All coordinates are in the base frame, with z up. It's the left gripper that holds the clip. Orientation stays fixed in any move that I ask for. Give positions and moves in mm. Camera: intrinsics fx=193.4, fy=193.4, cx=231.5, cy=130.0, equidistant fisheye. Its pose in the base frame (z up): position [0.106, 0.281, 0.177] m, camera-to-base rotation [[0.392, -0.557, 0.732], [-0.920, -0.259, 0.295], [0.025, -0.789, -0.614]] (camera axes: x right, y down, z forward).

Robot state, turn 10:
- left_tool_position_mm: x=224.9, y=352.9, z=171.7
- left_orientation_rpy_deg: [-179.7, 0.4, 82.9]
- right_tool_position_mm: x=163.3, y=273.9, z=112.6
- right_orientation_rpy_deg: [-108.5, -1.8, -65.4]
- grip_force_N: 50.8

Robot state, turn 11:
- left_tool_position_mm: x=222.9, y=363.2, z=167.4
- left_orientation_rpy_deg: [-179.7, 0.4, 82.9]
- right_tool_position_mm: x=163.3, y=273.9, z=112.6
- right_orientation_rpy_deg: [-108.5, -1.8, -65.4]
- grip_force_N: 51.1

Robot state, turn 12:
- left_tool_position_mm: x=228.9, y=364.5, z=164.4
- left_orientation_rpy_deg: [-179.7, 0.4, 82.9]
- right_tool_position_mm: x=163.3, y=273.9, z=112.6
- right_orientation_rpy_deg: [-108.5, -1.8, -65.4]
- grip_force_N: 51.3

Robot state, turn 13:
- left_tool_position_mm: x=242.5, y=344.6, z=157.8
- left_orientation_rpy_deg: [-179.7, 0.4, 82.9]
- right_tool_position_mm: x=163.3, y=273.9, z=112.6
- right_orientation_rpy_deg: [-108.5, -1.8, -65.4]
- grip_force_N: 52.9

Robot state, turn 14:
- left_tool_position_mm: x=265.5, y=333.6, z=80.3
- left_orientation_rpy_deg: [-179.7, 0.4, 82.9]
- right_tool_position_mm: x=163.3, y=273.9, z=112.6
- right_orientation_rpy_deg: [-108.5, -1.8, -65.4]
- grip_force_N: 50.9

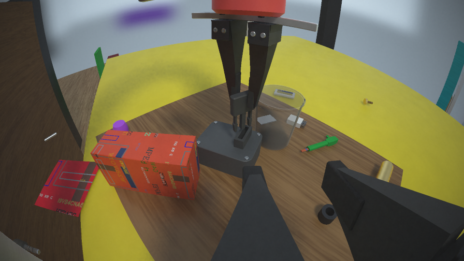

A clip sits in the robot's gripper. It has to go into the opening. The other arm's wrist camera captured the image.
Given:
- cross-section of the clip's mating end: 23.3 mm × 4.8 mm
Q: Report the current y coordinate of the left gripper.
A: 333.6

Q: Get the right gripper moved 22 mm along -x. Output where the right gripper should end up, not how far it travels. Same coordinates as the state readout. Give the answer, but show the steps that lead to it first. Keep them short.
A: Now at x=163.3, y=273.9, z=112.6
Move by x=-22.0, y=0.0, z=0.0
x: 163.3 - 22.0 = 141.3
y: 273.9 + 0.0 = 273.9
z: 112.6 + 0.0 = 112.6
Answer: x=141.3, y=273.9, z=112.6
